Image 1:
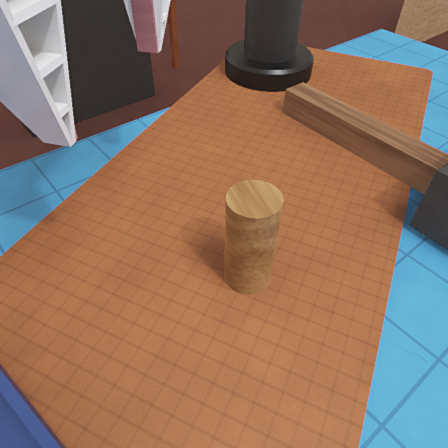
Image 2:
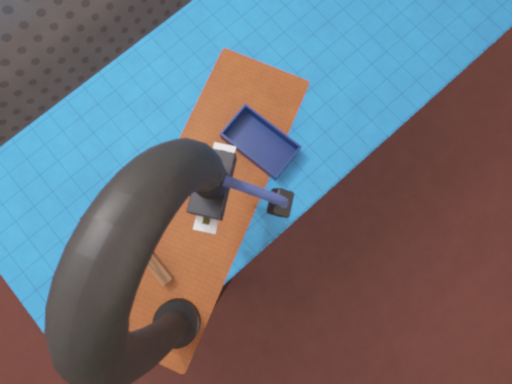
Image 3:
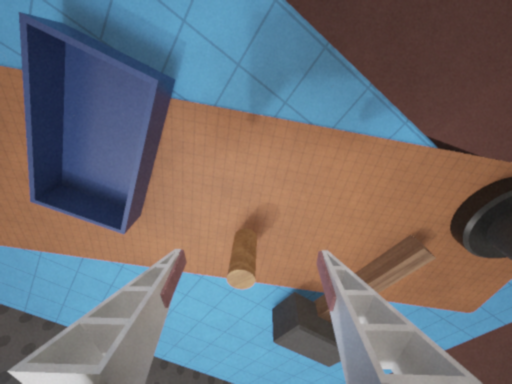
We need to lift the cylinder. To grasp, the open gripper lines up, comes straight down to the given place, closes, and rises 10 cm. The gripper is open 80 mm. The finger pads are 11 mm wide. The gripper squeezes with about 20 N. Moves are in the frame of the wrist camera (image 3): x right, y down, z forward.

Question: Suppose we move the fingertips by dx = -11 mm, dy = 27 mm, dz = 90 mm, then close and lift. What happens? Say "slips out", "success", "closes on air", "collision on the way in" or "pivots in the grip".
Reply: success
